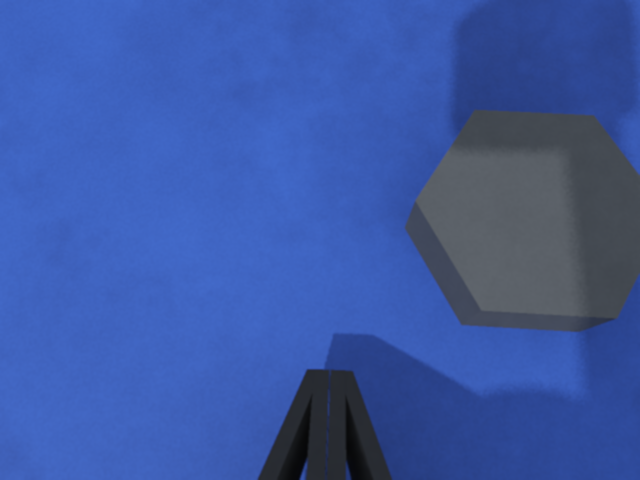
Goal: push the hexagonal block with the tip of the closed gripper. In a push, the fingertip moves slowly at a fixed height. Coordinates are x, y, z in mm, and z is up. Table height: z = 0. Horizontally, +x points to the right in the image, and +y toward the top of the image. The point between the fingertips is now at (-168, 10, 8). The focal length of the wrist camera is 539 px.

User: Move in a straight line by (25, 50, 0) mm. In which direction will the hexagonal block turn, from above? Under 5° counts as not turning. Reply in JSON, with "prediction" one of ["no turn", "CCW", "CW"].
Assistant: {"prediction": "CW"}

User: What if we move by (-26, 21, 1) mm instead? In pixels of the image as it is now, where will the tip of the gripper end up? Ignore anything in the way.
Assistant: (207, 290)
